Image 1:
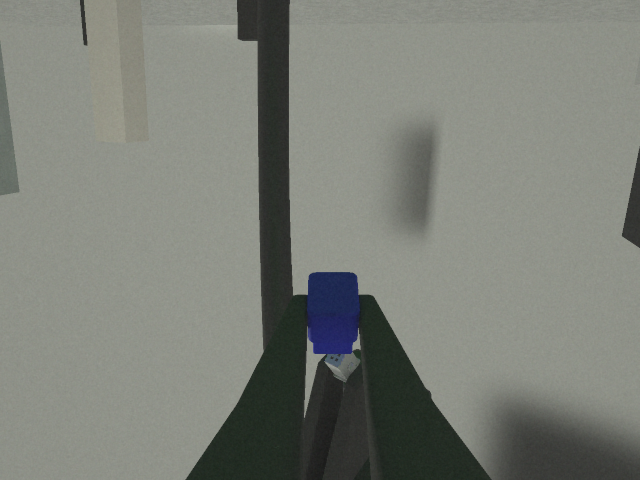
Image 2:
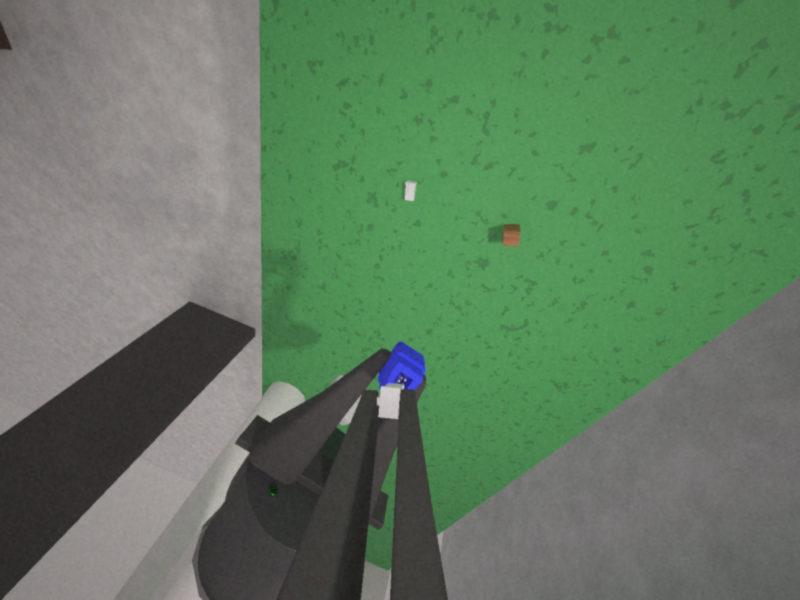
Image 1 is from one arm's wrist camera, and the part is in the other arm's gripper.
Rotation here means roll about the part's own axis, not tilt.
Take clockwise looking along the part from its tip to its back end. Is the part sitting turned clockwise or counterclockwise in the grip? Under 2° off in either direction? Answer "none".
Counterclockwise
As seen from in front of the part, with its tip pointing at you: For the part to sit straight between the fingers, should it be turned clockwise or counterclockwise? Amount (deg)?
6° clockwise
